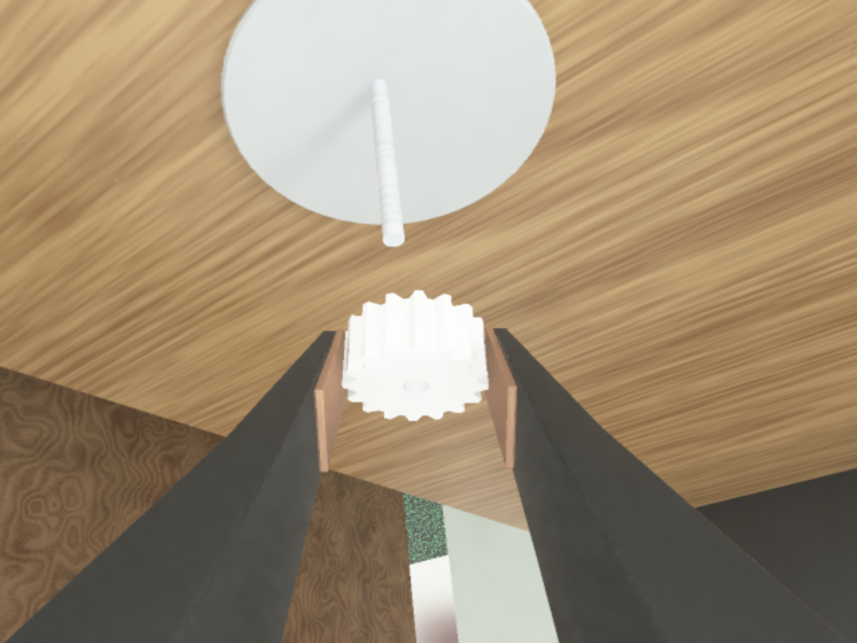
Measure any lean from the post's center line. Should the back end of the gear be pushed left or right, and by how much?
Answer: Right, 4.5°

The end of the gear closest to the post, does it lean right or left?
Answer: It leans right.

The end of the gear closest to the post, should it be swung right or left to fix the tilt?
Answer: It should be swung left.

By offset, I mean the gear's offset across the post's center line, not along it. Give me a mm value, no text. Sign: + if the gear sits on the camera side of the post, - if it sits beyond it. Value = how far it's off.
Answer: -10.7

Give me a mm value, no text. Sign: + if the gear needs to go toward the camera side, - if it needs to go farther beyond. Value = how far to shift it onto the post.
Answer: 10.7

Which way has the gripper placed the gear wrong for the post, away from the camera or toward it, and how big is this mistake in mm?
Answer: Away from the camera, 10.7 mm.

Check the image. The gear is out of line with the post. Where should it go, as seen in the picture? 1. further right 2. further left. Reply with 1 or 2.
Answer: 2

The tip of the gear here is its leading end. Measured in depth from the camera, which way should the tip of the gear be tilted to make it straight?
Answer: Toward the camera

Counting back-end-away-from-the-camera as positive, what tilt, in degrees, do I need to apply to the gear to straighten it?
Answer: 4.5 degrees

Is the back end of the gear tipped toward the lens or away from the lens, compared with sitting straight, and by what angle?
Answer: Toward the lens, 4.5°
